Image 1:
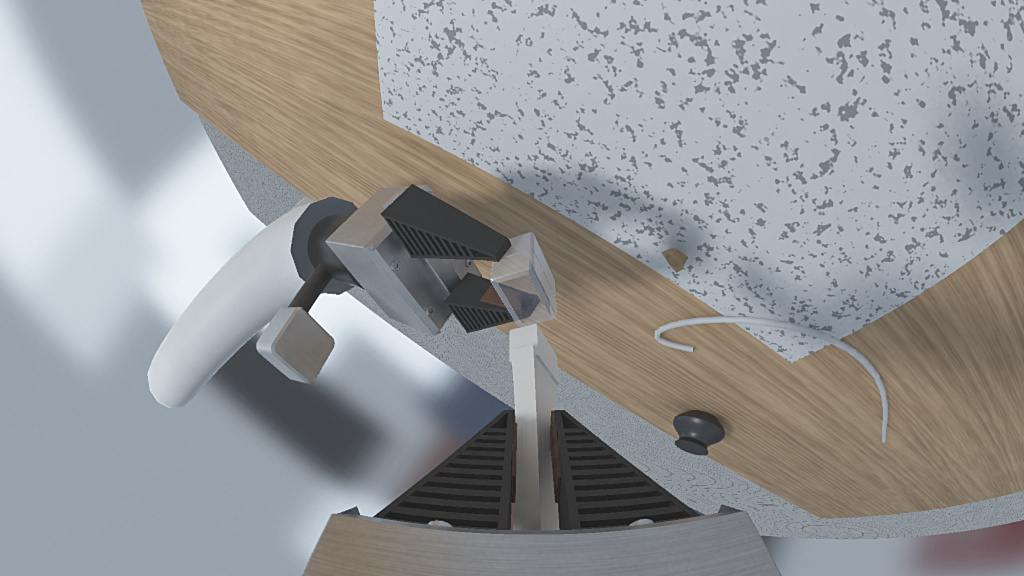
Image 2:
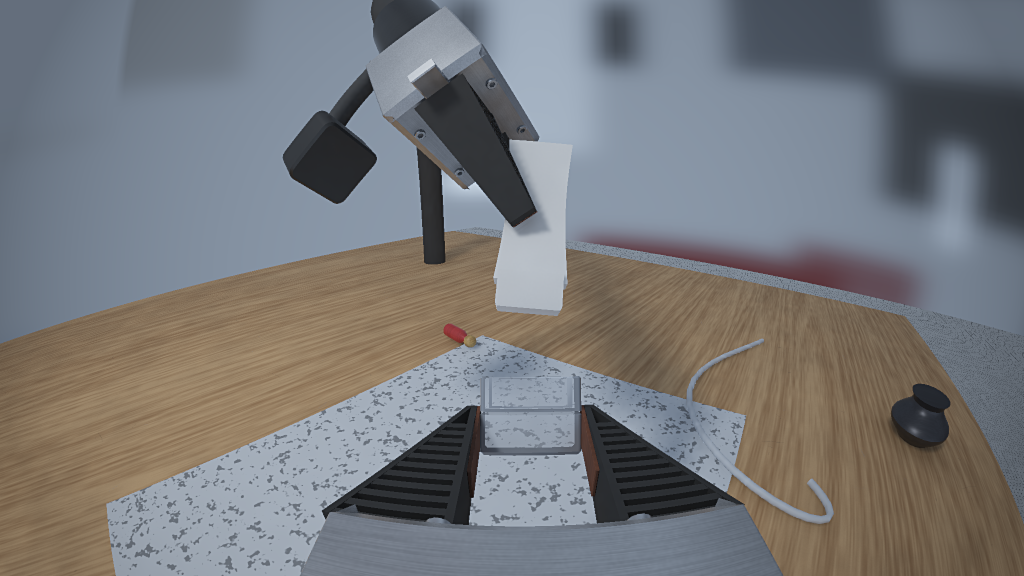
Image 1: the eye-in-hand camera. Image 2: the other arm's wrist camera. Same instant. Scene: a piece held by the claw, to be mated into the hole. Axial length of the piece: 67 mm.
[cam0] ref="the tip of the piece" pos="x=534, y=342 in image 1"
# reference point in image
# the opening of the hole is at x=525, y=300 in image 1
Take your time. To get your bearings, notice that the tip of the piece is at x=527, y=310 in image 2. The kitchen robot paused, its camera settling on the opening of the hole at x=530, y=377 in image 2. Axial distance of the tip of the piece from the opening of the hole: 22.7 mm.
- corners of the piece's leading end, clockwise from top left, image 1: x=510, y=329, x=536, y=323, x=555, y=353, x=532, y=359
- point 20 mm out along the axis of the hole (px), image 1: x=524, y=339
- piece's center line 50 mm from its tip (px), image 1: x=540, y=482
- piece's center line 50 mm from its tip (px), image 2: x=538, y=182
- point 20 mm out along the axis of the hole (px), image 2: x=529, y=316
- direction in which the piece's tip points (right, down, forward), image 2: [-0.09, 0.96, -0.27]
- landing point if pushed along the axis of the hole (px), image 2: x=528, y=377
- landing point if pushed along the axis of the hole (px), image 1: x=533, y=297
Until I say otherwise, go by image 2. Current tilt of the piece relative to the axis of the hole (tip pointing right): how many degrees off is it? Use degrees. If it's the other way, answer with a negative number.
-5
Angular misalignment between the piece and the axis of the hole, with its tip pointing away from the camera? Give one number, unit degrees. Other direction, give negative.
0
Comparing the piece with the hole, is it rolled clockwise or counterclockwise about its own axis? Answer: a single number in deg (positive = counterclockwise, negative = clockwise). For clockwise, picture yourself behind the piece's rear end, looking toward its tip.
0
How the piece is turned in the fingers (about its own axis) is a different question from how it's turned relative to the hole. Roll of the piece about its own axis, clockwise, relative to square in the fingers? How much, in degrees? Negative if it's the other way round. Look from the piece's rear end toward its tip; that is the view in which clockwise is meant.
-22
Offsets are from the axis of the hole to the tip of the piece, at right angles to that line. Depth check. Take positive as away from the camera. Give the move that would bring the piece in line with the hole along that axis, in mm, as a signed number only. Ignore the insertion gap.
-3.8
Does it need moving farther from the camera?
No.
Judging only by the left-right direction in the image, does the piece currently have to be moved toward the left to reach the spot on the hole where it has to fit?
No
